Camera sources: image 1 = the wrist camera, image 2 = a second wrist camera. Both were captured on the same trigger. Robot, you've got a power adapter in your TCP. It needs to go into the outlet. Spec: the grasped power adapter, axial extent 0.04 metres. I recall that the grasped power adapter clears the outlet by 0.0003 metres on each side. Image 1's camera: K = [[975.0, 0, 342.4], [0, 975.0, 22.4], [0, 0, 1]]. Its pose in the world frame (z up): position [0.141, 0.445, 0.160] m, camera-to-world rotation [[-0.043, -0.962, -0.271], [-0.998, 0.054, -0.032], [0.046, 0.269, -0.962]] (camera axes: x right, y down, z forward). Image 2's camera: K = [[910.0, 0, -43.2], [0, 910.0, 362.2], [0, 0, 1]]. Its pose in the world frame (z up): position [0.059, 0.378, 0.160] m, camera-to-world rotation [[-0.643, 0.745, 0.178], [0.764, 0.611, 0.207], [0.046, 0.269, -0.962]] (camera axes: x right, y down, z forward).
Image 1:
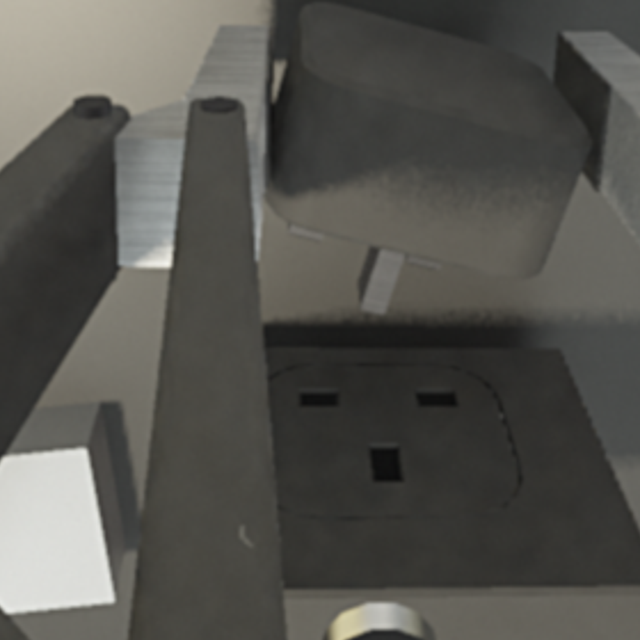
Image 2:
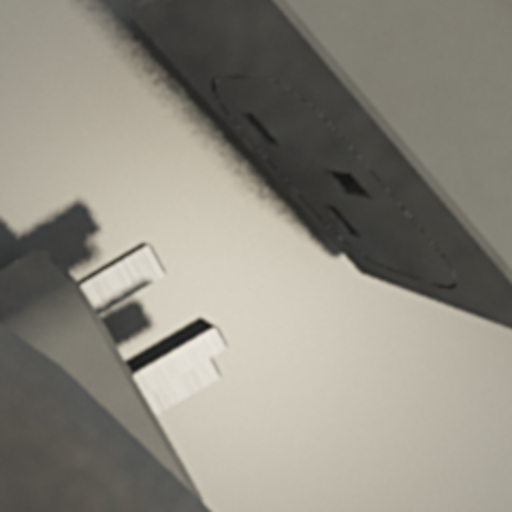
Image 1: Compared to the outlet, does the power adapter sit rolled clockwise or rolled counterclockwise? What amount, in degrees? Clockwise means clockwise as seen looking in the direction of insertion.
0.0°
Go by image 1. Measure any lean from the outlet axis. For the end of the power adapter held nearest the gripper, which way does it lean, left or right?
right
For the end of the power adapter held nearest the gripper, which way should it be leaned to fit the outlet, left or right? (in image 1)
left
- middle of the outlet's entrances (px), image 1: [382, 432]
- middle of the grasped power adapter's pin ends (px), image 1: [366, 276]
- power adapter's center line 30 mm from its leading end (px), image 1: [420, 118]
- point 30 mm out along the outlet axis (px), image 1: [390, 280]
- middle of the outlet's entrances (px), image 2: [326, 180]
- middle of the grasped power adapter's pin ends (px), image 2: [200, 320]
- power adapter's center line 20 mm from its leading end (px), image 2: [98, 380]
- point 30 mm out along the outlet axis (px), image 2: [187, 311]
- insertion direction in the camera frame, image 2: [0.70, -0.70, -0.16]
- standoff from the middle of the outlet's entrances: 29.3 mm
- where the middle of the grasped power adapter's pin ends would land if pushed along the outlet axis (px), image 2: [333, 195]
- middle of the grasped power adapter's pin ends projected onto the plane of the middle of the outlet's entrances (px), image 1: [359, 422]
